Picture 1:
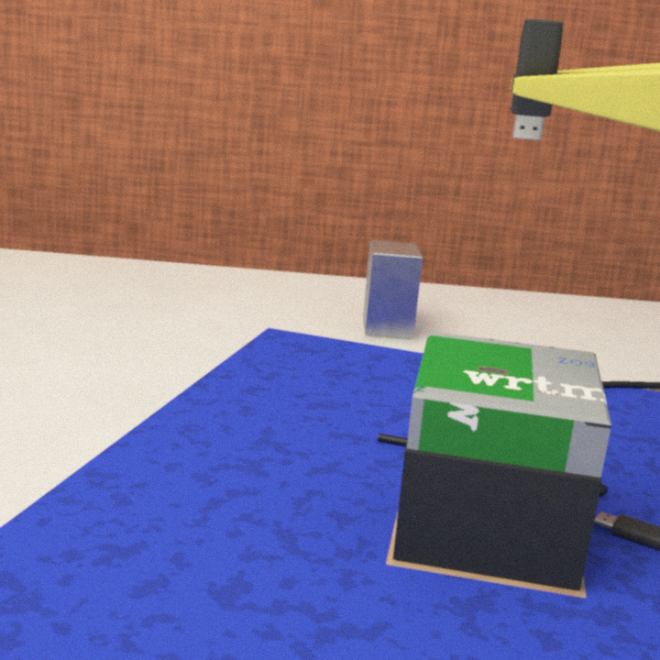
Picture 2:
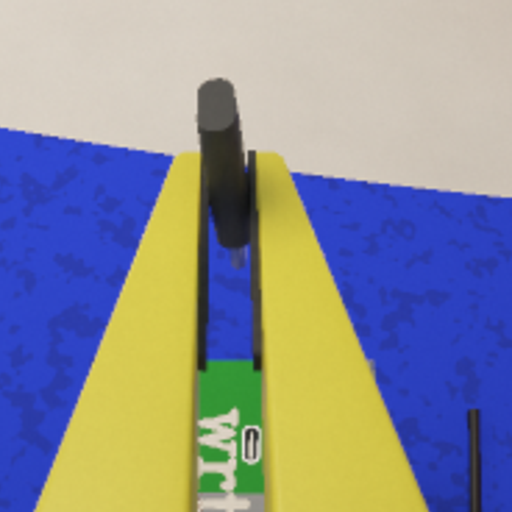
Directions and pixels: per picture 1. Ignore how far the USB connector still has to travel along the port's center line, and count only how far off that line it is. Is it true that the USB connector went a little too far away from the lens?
No

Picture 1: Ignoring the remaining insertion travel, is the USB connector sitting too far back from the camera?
No.

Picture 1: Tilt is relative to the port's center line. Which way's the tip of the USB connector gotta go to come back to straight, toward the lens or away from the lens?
Toward

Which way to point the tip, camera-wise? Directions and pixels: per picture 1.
Toward the camera.
